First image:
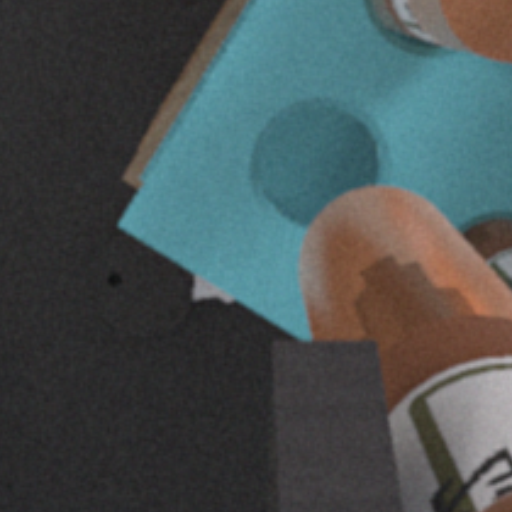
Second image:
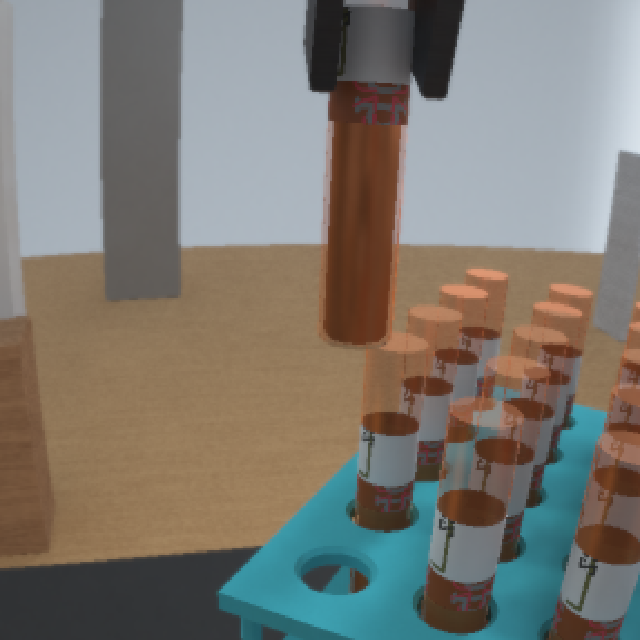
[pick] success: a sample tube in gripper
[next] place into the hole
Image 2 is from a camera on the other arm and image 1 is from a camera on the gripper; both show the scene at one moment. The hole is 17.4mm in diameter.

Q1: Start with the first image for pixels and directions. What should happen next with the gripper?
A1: Shift the sample tube 0.9 mm left. Then push it straight in.
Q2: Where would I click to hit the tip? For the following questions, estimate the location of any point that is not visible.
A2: (379, 266)
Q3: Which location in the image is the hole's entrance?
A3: (321, 169)
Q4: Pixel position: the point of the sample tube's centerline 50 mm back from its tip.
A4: (500, 500)
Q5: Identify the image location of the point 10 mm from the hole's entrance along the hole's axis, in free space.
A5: (327, 181)
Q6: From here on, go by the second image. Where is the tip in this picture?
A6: (354, 338)
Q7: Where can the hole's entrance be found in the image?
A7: (336, 569)
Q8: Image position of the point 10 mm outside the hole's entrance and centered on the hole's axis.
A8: (338, 534)
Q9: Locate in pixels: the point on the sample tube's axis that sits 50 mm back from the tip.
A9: (369, 90)
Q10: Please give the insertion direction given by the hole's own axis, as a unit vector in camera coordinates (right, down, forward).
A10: [-0.05, 0.87, 0.48]
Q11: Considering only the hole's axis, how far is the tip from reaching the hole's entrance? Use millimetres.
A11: 57.5 mm
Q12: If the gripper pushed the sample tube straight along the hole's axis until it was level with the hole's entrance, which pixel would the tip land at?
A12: (339, 569)
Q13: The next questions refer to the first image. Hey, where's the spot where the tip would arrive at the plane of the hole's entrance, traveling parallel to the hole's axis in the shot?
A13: (327, 169)
